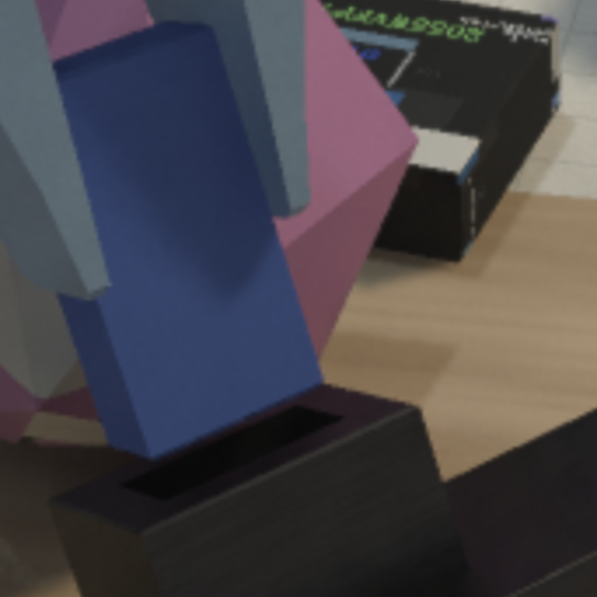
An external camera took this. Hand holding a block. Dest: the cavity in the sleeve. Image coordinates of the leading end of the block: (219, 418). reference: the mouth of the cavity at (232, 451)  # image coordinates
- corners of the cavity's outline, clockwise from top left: (116, 485), (295, 404), (347, 417), (164, 501)
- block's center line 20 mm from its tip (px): (156, 229)
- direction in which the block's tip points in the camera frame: [0.23, 0.90, 0.37]
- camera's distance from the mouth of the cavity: 29.6 cm

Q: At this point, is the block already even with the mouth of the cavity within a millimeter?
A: no
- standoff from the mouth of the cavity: 4 mm
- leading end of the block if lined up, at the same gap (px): (221, 417)
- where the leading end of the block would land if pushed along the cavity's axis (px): (230, 452)

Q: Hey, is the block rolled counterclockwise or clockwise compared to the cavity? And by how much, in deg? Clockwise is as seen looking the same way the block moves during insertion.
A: 0°

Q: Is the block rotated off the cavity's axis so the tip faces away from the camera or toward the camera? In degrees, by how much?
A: 0°

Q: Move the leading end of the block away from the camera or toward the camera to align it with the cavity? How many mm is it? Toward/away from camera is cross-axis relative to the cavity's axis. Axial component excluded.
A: 0 mm

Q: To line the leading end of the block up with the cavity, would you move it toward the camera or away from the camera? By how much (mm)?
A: 0 mm
